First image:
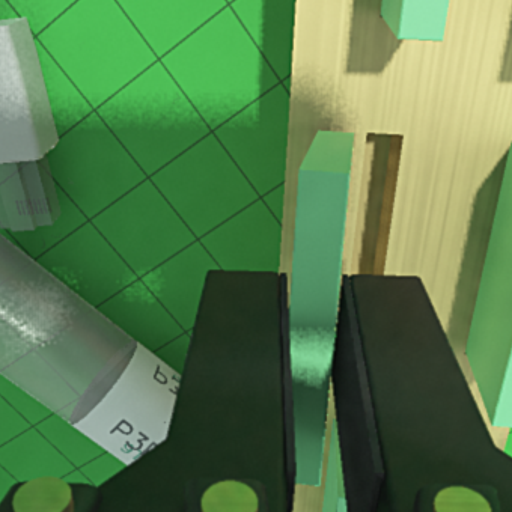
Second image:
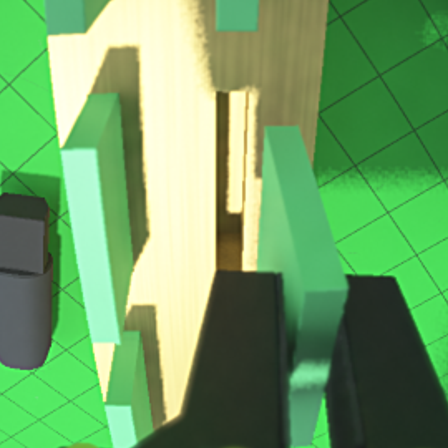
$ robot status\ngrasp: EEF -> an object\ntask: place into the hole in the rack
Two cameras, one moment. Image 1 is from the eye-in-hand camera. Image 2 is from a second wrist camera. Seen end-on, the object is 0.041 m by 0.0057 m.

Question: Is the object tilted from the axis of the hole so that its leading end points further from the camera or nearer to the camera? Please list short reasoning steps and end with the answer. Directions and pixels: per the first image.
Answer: Leading end at (325, 255)
30 mm back along its center line: (314, 318)
If it were straight, that would be at (330, 348)
The difference has a component of 30.3 px nearer to the camera
At about 6.51 px/mm, that's 30.3 / 6.51 = 4.7 mm
Its tail end leans asin(4.7 / 30) = 9° that way, so its leading end points further from the camera
So: further
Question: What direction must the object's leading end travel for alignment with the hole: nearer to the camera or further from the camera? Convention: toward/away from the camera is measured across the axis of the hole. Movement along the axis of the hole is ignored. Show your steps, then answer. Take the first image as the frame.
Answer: The first image: leading end at (325, 255), hole at (370, 248)
The second image: leading end at (273, 216), hole at (230, 189)
Let g be the gap along the axis, d the offset away from the first image's camera, and s the offset to the right in the first image
s ≈ -7.8 mm
In the first image it looks -0.3 mm out along the axis: 0.41 g + 0.91 d + 0.07 s = -0.3
In the second image it looks 5.4 mm out along the axis: 0.5 g - 0.85 d + 0.15 s = 5.4
Solving: g = 7.7 mm, d = -3.2 mm
So: further
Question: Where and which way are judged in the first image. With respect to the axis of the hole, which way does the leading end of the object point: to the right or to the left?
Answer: right
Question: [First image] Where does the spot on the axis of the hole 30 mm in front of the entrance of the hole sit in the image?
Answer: (385, 333)
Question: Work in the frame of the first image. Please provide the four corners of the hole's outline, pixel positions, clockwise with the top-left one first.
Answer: (366, 132), (403, 134), (373, 348), (341, 346)
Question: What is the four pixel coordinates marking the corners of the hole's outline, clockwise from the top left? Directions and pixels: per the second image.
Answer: (215, 91), (249, 92), (242, 271), (214, 271)
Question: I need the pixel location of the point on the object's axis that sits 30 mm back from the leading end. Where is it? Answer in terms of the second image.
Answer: (300, 340)
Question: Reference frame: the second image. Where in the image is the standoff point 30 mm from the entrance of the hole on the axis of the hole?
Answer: (232, 282)
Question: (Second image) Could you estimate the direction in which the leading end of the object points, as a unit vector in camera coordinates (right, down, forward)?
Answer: [-0.12, -0.76, 0.63]
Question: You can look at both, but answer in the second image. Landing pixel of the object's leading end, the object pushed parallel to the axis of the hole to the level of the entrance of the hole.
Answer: (271, 196)
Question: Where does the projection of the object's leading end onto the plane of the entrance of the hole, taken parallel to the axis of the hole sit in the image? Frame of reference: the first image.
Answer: (324, 238)
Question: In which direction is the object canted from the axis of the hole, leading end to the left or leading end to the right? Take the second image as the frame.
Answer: left
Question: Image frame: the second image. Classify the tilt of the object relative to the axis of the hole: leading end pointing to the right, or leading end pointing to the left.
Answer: left
